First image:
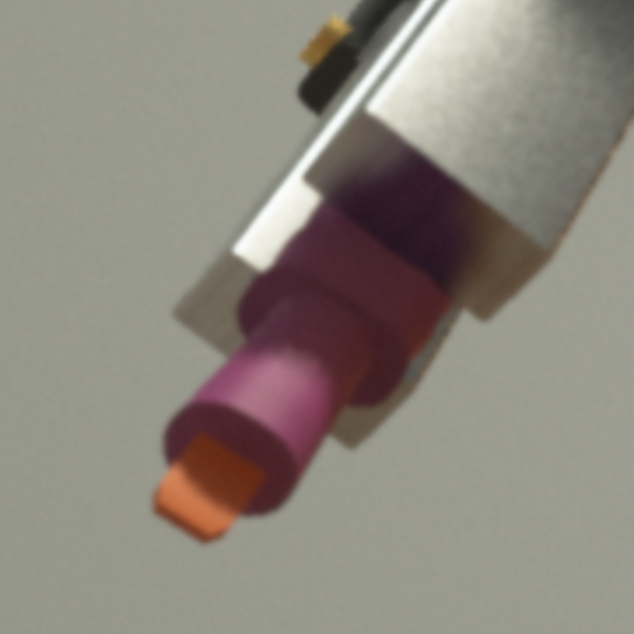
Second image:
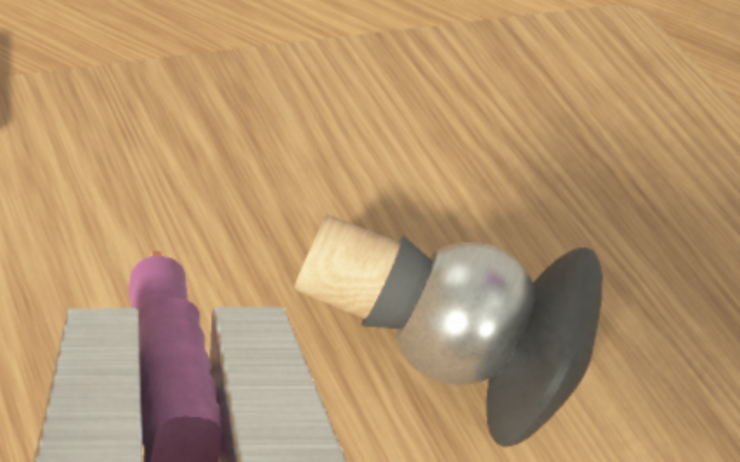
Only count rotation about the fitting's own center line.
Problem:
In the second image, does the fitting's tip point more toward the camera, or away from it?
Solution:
Away
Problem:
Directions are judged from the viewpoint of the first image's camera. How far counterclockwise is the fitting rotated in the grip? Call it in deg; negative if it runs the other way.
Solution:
8
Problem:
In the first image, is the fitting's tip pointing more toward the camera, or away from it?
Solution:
Toward
